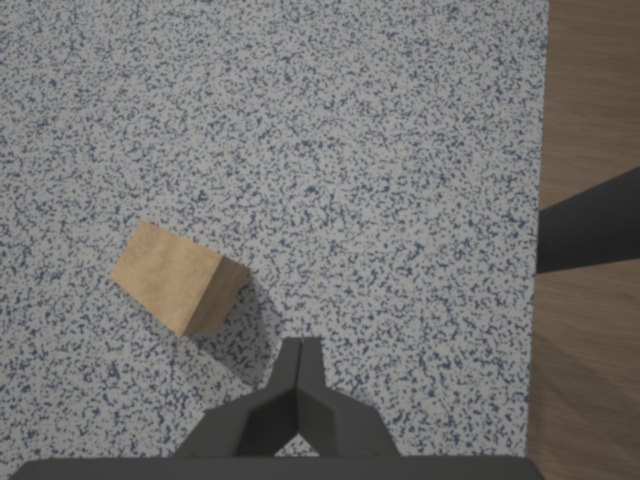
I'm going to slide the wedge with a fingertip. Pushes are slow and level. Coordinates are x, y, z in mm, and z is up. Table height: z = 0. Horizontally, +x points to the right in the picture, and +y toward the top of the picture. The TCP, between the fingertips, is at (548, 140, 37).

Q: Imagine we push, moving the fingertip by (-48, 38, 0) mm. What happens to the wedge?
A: It slides, and turns counterclockwise by about 25° (seen from above).

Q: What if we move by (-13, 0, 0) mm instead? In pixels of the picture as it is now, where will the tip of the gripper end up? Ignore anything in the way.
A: (270, 358)

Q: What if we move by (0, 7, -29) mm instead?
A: (308, 332)

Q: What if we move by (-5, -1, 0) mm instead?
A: (289, 361)

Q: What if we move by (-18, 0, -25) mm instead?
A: (269, 349)

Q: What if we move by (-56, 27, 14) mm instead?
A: (147, 285)
